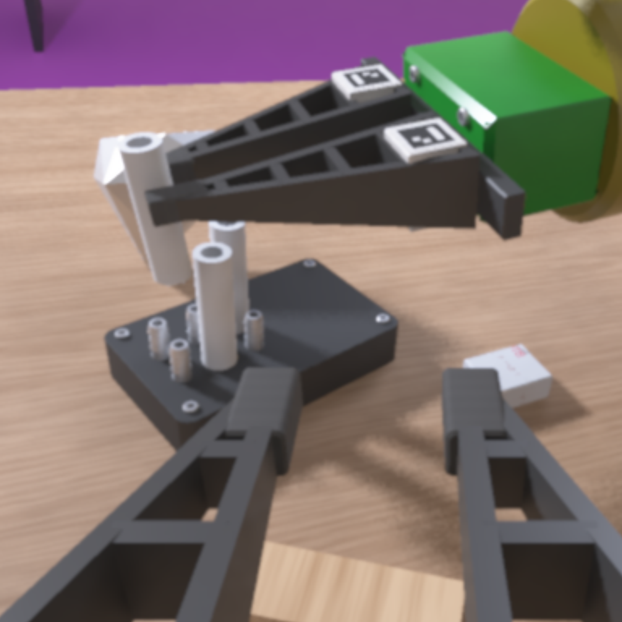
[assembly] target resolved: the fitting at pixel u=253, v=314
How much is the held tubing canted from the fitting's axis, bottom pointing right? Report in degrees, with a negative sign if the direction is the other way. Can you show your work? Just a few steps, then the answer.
Bottom at (173, 274)
30 mm back along its center line: (149, 182)
If it were straight, that would be at (163, 180)
The difference has a component of 13.7 px left
At about 3.95 px/mm, that's 13.7 / 3.95 = 3.5 mm
Its tail end leans asin(3.5 / 30) = 7° that way, so its bottom points right
Answer: 7
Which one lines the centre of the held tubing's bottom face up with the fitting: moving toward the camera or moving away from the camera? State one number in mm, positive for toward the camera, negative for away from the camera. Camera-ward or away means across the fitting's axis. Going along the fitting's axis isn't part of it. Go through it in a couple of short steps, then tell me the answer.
Bottom at (173, 274), fitting at (253, 314)
Gap along the axis ≈ 24.8 mm
Pushed straight on, it lands at (180, 341)
Its miss has a component of 22.2 px toward the camera
Scale that way ≈ 1.89 px/mm
Offset = 22.2 / 1.89 = 11.7 mm
Answer: -11.7
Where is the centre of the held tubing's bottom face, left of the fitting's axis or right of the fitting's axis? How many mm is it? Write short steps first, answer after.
Bottom at (173, 274), fitting at (253, 314)
Gap along the axis ≈ 24.8 mm
Pushed straight on, it lands at (180, 341)
Its miss has a component of 74.5 px left
Scale that way ≈ 3.22 px/mm
Offset = 74.5 / 3.22 = 23.1 mm
Answer: 23.1 mm left
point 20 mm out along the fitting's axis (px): (252, 263)
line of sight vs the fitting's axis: 54°
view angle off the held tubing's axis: 57°
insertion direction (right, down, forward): [-0.10, 0.79, 0.60]
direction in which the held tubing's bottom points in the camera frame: [0.01, 0.77, 0.64]
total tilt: 7°
